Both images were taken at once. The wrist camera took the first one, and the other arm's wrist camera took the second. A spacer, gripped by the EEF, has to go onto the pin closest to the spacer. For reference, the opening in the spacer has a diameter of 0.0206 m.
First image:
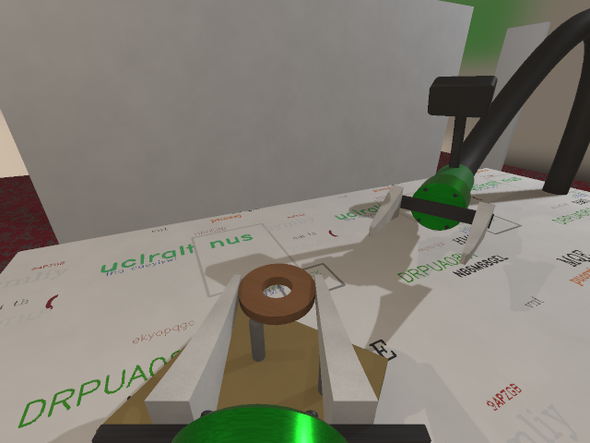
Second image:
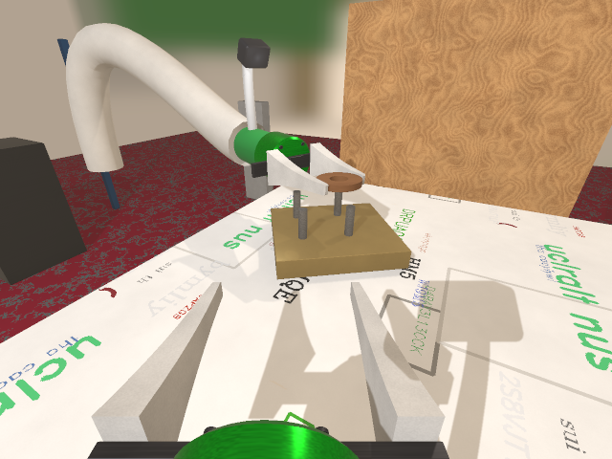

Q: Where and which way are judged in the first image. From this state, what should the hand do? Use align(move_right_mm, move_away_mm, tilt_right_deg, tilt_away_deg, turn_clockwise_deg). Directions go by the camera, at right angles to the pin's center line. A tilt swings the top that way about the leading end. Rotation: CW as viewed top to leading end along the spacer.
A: align(-16.0, 7.2, 0, 2, 0)
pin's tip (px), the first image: (255, 321)
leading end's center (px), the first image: (277, 295)
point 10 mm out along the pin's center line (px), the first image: (255, 310)
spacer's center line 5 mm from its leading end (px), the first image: (277, 289)
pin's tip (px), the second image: (350, 206)
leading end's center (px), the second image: (338, 184)
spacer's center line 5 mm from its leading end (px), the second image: (338, 180)
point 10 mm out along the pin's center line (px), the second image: (351, 198)
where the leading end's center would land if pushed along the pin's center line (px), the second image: (337, 208)
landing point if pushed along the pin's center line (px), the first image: (278, 326)
